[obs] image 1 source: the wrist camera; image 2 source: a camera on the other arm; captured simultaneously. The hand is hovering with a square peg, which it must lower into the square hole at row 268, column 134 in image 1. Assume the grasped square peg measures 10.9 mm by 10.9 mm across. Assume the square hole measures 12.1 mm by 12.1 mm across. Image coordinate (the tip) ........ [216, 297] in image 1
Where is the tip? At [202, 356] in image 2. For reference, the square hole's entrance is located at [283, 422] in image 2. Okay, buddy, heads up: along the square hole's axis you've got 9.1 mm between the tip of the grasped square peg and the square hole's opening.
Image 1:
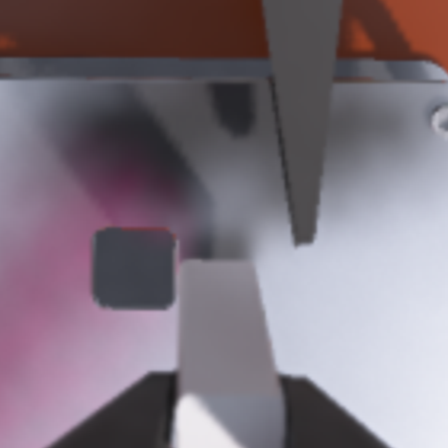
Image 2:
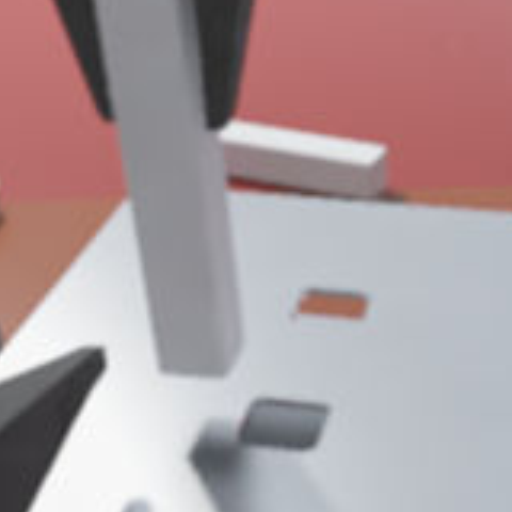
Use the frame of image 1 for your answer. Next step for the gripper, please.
Swing the square peg's rear end 2.5° left, pivoting on its tip. Move the square peg 12 mm left and 2 mm up in the image. Then push it straight in.
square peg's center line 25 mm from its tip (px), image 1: [221, 350]
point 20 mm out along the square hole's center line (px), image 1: [123, 304]
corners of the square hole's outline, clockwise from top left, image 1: [92, 228], [175, 229], [174, 308], [93, 307]
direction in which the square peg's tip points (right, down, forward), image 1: [0.01, -0.28, 0.96]
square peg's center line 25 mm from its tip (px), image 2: [180, 204]
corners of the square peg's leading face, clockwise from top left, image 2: [179, 334], [248, 339], [226, 380], [154, 374]
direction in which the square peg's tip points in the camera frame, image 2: [0.07, 0.85, 0.52]
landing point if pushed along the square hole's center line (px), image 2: [207, 406]
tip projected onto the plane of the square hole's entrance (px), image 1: [217, 281]
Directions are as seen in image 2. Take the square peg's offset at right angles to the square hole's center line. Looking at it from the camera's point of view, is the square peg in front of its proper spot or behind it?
behind
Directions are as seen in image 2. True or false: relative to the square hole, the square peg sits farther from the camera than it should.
True
